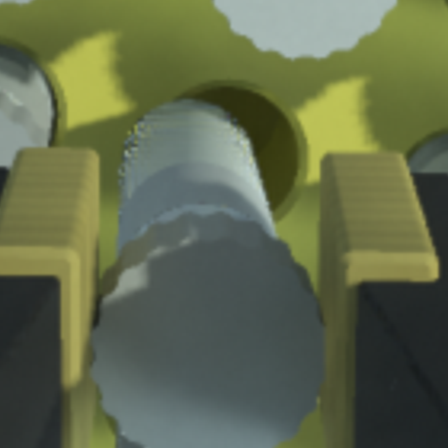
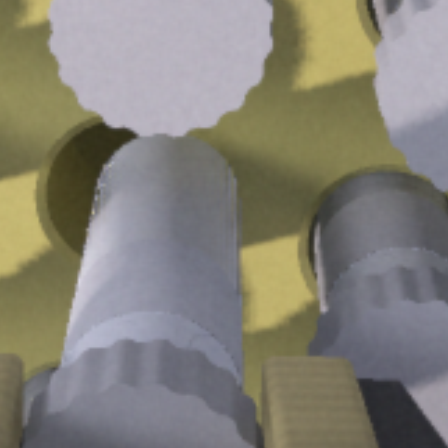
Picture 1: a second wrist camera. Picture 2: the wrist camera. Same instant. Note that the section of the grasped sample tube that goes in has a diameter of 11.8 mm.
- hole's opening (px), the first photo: (227, 159)
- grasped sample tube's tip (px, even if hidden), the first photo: (186, 162)
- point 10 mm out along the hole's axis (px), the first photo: (233, 185)
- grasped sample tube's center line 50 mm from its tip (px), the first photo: (206, 328)
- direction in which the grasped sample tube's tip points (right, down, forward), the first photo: [0.01, -0.10, 1.00]
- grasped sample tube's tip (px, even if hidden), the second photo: (168, 197)
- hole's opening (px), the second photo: (123, 198)
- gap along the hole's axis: 0 mm
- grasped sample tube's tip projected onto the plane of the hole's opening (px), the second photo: (168, 196)
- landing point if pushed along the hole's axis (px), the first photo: (186, 162)

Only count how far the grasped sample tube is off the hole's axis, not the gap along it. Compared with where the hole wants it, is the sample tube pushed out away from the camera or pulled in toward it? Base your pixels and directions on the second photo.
Pulled in

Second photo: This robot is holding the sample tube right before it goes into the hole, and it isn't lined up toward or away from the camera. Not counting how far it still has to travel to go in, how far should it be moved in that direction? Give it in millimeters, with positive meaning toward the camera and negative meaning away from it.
-1 mm

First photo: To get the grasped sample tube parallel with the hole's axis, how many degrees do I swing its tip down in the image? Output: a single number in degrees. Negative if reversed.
0
